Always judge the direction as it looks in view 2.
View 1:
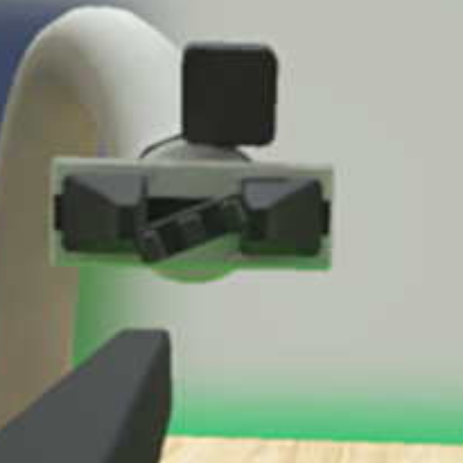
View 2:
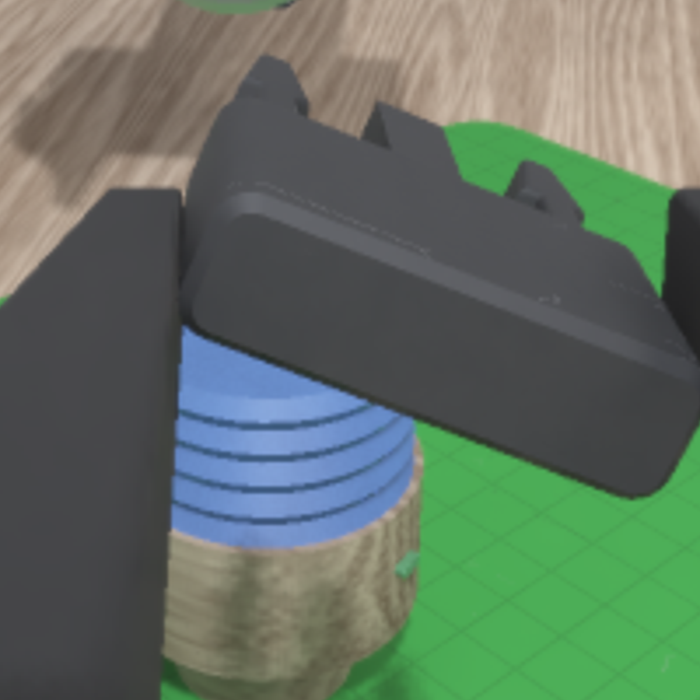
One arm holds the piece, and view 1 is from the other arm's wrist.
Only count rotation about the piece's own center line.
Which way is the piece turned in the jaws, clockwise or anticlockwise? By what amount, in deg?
23° clockwise
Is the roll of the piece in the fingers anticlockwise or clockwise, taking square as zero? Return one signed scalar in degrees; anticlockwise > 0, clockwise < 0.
-23
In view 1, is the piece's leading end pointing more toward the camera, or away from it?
Toward
